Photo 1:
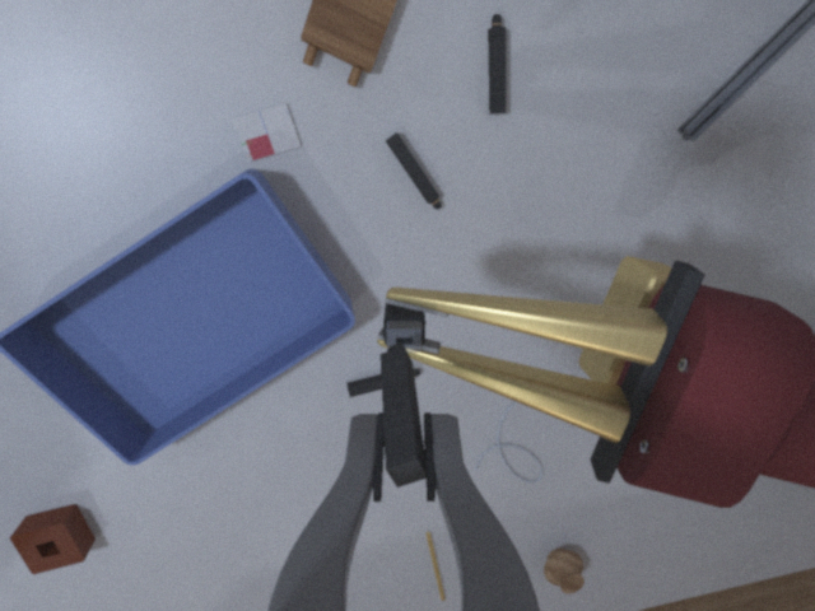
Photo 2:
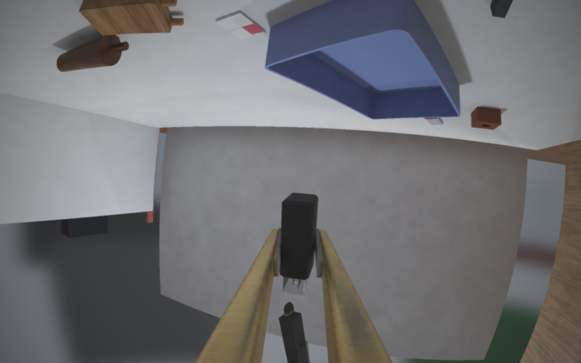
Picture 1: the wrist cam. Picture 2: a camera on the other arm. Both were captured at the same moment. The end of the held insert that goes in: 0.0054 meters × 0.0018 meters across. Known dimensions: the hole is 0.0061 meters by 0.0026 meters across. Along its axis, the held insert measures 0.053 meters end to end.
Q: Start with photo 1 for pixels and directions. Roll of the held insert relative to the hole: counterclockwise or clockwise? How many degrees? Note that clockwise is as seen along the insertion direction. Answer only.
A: Counterclockwise, 22°
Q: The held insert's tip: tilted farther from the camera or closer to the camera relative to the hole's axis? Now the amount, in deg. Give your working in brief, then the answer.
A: If it were straight, the held insert would be seen about 25° from end-on
It's seen about 36° from end-on
Its tail end leans 36 - 25 = 11° farther from the camera, so its tip points closer to the camera
Final answer: Closer, 11°
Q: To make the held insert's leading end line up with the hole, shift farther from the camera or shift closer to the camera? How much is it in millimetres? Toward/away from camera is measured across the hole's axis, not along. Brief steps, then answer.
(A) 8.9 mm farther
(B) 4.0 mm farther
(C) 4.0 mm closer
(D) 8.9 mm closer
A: Photo 1: tip at x=395, y=345, hole at x=404, y=341
Photo 2: tip at x=287, y=303, hole at x=296, y=286
Let g be the gap along the axis, d the offset away from photo 1's camera, and s the offset to the right in photo 1
s ≈ -3.1 mm
In photo 1 it looks 1.4 mm out along the axis: 0.41 g + 0.91 d + 0.02 s = 1.4
In photo 2 it looks 8.4 mm out along the axis: 0.84 g + 0.09 d + 0.53 s = 8.4
Solving: g = 12.4 mm, d = -4.0 mm
Final answer: B
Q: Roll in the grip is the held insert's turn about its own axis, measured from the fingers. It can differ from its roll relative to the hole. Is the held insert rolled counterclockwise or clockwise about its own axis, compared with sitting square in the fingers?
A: Counterclockwise
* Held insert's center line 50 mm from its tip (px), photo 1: x=406, y=465
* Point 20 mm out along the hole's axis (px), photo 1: x=404, y=366
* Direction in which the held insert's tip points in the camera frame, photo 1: [-0.08, -0.55, 0.83]
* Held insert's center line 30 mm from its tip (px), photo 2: x=296, y=351
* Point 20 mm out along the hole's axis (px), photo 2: x=294, y=321
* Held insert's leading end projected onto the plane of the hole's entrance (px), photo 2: x=288, y=281
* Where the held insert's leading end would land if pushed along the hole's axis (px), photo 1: x=396, y=330
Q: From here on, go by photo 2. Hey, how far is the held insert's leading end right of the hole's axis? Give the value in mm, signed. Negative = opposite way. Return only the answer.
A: -3.3
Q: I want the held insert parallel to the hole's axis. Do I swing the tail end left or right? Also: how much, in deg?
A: Left, 11°
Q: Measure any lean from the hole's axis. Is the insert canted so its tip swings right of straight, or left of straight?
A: Left
